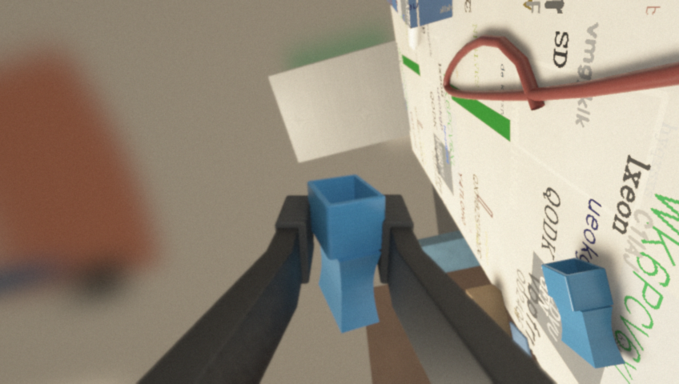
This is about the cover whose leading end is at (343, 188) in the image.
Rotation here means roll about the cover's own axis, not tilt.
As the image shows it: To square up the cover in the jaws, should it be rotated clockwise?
Yes
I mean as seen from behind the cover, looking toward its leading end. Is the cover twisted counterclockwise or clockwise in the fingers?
Clockwise
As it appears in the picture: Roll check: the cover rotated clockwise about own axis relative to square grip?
No
